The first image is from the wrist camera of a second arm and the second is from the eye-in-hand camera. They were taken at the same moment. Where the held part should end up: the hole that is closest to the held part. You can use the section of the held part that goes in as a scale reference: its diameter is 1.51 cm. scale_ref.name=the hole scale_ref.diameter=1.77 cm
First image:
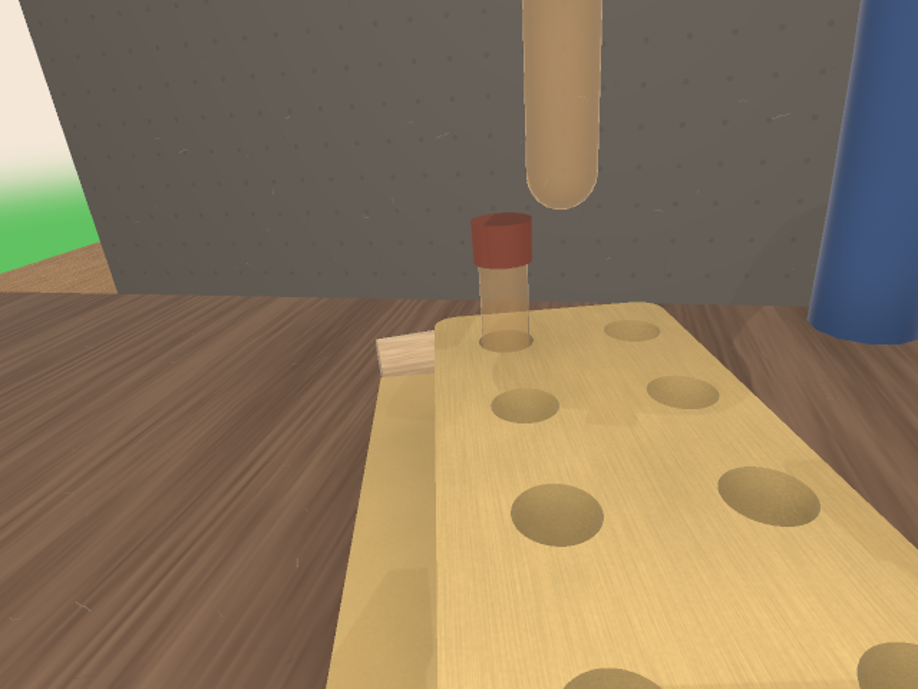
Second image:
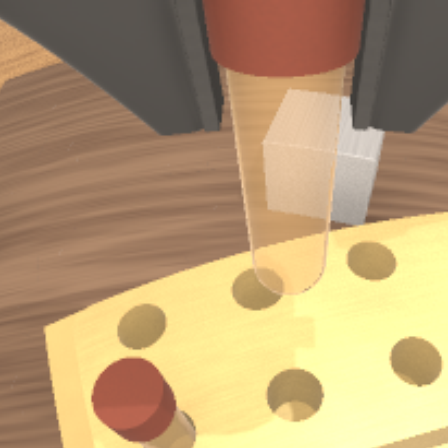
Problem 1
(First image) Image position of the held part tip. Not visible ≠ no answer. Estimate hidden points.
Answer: (561, 208)
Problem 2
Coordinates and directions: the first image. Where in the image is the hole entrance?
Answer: (524, 404)
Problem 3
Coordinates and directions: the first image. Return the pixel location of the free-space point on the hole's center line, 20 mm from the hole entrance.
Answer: (522, 334)
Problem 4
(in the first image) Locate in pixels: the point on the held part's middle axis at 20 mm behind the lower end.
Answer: (561, 110)
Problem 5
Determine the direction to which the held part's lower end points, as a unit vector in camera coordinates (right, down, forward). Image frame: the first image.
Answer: [0.07, 0.91, 0.41]
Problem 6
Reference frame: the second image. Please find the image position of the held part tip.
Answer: (289, 279)
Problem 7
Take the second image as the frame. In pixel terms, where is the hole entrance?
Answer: (295, 394)
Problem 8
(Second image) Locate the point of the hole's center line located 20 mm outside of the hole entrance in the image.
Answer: (294, 369)
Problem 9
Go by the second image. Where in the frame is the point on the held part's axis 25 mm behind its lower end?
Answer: (288, 204)
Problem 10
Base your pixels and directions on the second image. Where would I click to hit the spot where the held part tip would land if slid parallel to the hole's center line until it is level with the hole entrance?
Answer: (291, 367)
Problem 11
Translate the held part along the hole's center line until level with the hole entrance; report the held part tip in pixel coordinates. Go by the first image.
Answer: (561, 405)
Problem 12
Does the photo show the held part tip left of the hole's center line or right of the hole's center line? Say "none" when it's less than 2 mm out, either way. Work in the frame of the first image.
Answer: right
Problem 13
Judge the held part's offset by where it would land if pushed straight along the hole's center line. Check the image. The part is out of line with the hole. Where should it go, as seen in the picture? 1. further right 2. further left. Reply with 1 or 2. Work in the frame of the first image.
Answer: 2
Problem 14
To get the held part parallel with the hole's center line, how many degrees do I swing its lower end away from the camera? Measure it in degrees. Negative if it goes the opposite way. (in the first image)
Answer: 0
